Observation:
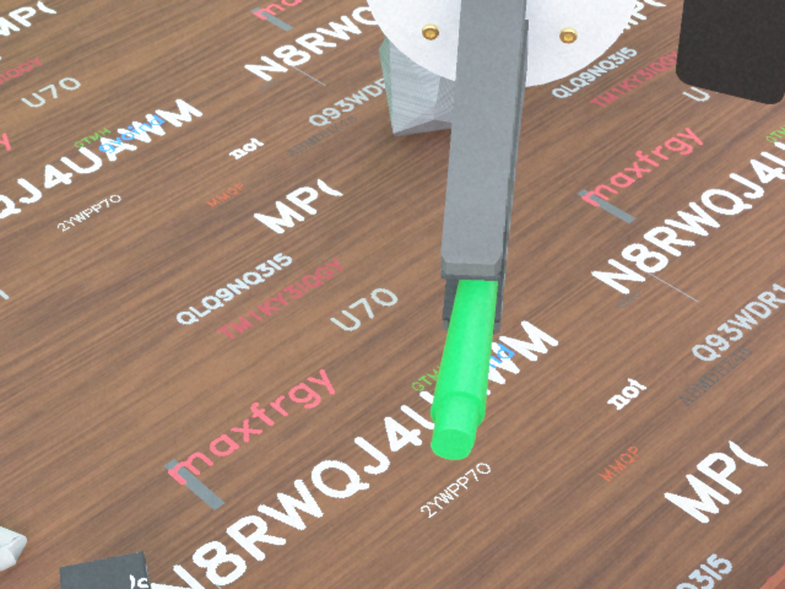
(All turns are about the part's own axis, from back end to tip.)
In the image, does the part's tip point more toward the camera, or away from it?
toward

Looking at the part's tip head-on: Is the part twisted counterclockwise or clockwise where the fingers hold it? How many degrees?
14° clockwise
